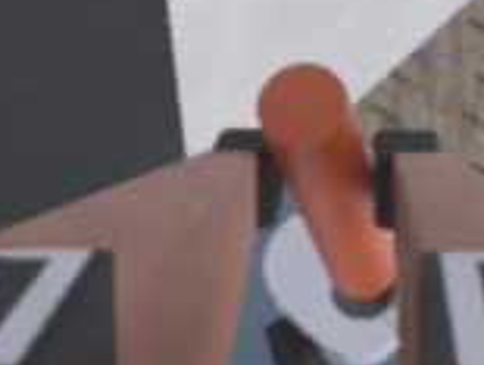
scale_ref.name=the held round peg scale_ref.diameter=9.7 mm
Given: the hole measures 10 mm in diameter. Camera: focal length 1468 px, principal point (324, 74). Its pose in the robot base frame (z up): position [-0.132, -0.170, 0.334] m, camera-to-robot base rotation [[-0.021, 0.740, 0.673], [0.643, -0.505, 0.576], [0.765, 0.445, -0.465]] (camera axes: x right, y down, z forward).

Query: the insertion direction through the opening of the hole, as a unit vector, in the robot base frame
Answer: [0.84, 0.44, -0.31]
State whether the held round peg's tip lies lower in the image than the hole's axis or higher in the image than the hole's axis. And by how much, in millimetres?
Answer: lower, 0.1 mm
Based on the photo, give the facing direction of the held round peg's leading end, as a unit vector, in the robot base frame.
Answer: [0.92, 0.37, -0.09]
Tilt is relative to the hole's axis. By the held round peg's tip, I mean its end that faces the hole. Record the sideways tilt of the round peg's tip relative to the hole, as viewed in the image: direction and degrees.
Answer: Right, 7°
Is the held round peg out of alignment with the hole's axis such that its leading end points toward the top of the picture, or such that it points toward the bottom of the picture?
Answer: down
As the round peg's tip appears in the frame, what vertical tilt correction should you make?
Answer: Tip tilted up
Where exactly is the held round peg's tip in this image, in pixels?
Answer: (361, 262)
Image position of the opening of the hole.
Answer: (362, 286)
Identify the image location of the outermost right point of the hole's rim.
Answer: (395, 286)
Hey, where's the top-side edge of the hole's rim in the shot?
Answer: (361, 253)
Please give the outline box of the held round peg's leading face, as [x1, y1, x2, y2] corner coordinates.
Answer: [325, 228, 398, 297]
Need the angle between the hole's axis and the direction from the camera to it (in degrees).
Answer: 7 deg
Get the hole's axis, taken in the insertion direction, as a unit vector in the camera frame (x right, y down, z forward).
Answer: [0.03, 0.26, 0.96]
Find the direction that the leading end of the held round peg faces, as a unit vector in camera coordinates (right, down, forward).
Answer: [0.15, 0.46, 0.88]
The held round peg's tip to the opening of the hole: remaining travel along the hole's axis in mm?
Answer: Can't tell exactly from nearly end-on: probably 7 to 30 mm. A side view would help.
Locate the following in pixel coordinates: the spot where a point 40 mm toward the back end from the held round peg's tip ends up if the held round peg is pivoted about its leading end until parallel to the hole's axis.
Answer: (361, 209)
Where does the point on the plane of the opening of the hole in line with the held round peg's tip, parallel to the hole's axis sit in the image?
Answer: (362, 287)
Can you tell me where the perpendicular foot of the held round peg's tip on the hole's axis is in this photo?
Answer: (361, 262)
